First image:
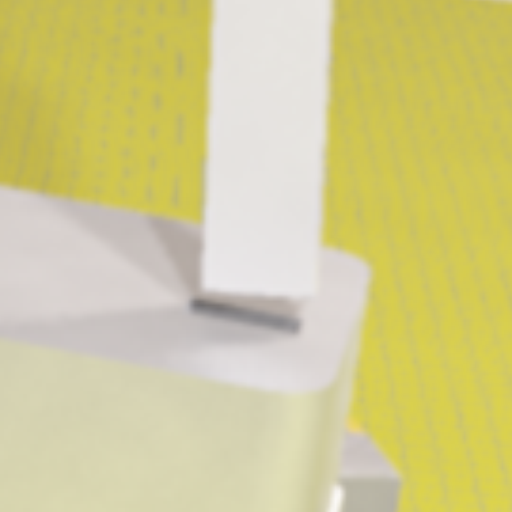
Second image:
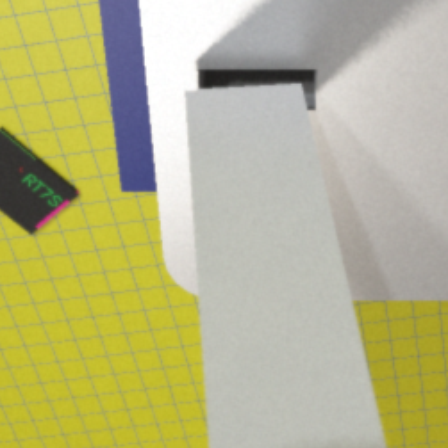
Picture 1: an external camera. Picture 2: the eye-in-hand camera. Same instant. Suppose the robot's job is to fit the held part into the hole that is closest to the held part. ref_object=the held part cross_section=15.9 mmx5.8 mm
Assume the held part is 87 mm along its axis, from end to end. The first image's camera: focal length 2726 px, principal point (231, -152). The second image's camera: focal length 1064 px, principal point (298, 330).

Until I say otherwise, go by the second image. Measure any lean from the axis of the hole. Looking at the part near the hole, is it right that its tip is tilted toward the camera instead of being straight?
Yes
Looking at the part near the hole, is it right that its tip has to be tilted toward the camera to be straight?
No
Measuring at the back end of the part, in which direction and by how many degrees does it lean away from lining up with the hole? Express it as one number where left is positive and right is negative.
-6°
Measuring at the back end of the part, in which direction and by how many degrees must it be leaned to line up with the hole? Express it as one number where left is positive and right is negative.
+6°
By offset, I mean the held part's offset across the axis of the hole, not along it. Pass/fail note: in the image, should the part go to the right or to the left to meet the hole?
To the right
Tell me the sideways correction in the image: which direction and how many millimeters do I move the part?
Right, 1.9 mm
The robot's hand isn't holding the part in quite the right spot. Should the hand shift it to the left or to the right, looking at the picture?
It should shift it to the right.
